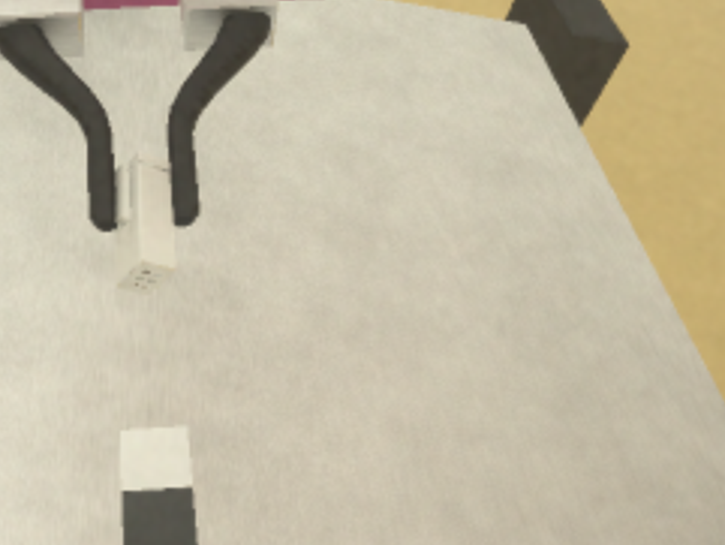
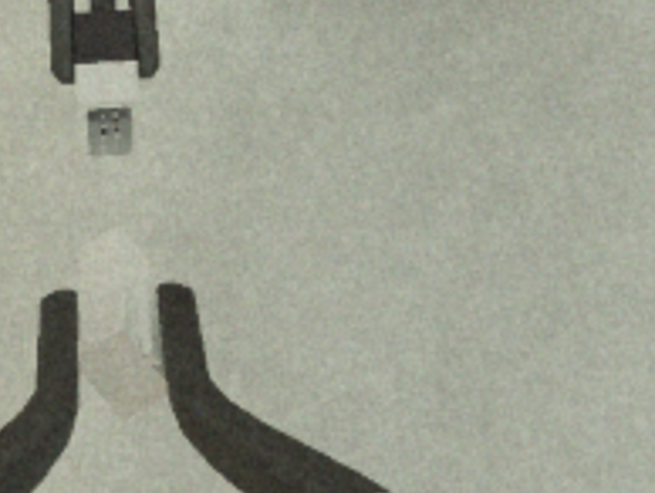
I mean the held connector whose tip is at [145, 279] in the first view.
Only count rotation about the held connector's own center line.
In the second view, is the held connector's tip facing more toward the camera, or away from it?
away
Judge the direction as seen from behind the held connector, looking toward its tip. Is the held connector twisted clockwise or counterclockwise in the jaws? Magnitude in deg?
31° counterclockwise
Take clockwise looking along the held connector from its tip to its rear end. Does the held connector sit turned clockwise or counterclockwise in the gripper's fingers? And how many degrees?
31° clockwise
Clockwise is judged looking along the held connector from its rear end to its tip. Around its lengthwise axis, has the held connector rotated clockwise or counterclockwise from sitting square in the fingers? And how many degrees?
31° counterclockwise
